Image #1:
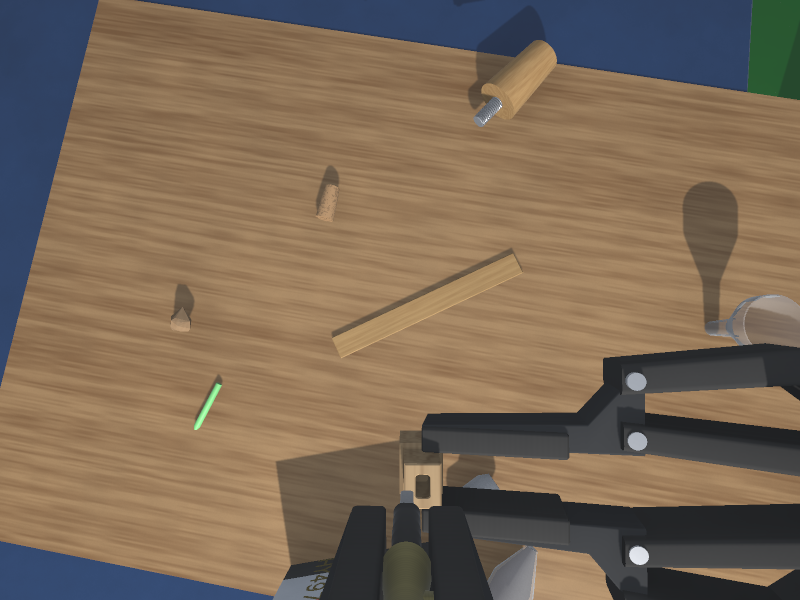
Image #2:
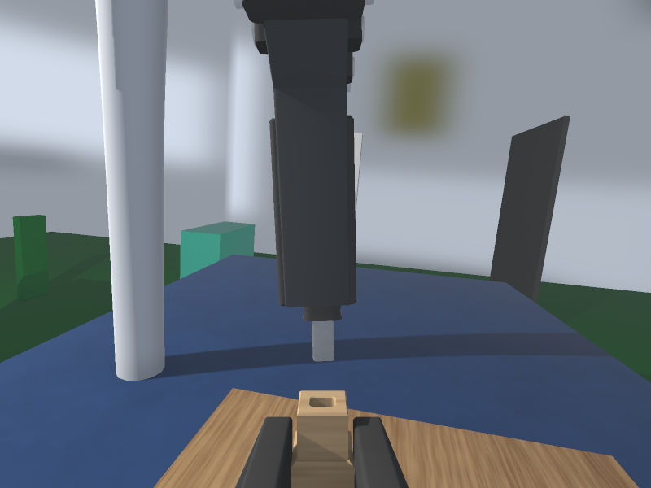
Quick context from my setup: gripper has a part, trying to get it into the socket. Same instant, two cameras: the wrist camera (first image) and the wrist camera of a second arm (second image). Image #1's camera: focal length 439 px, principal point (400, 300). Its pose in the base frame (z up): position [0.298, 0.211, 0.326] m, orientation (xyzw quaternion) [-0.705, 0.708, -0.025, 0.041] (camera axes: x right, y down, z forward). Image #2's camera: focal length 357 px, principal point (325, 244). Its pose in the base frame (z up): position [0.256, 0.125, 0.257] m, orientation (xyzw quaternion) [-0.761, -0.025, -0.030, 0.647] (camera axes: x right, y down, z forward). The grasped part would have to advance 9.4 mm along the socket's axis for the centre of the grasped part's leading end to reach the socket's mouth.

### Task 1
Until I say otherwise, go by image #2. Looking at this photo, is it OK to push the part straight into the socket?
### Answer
No. Shift the part 4.2 mm closer to the camera. Then push it straight in.
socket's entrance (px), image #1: (422, 486)
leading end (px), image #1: (407, 501)
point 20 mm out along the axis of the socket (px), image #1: (426, 523)
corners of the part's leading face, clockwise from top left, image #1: (400, 490), (413, 490), (413, 511), (400, 511)
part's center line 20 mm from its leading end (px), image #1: (406, 547)
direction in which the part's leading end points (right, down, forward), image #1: [0.02, -0.01, 1.00]
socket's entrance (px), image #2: (322, 401)
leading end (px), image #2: (323, 358)
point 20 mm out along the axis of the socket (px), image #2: (322, 325)
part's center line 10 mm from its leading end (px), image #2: (322, 321)
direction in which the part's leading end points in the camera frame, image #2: [0.03, 0.99, 0.16]
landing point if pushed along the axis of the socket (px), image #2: (323, 391)
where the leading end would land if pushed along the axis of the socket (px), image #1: (407, 485)
